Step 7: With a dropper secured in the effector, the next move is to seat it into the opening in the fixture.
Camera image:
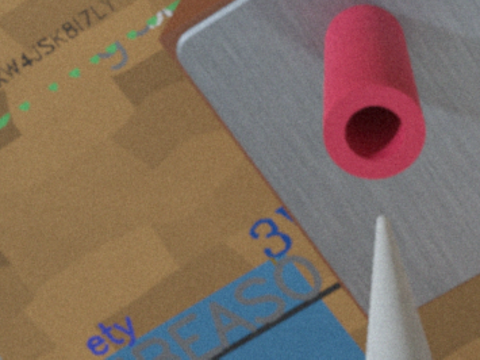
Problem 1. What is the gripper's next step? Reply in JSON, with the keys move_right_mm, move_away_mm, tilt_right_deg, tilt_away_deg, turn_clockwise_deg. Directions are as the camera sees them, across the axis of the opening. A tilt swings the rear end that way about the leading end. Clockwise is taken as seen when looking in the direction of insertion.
{"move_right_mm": 0.1, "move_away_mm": -0.1, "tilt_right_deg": 0, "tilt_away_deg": 0, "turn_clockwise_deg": 0}
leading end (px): [383, 221]
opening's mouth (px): [374, 133]
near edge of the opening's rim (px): [371, 105]
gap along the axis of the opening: 23 mm
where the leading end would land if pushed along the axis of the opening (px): [374, 133]
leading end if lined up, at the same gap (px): [383, 220]
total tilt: 0°
